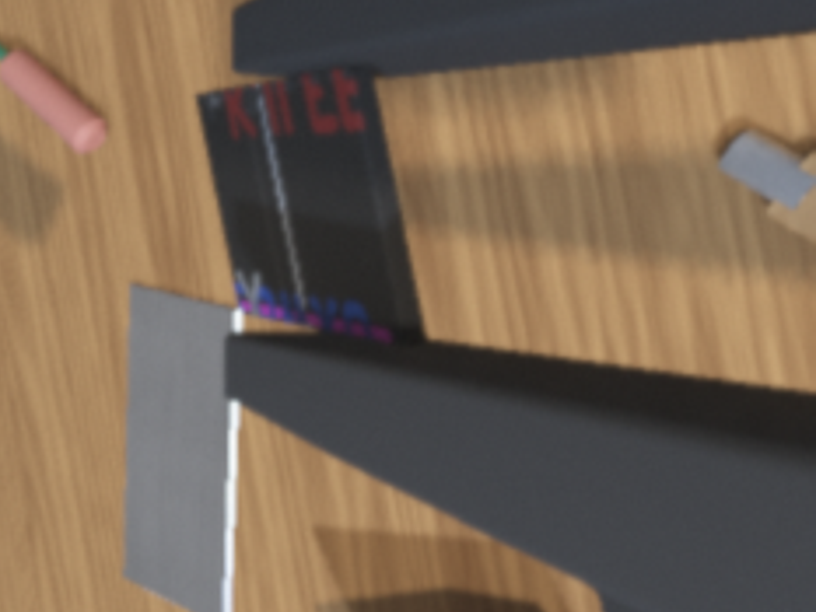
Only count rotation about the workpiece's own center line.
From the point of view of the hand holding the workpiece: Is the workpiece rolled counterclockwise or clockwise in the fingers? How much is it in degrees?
counterclockwise, 13 degrees
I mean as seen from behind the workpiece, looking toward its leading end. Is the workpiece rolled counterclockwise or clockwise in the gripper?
counterclockwise
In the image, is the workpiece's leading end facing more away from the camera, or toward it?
away
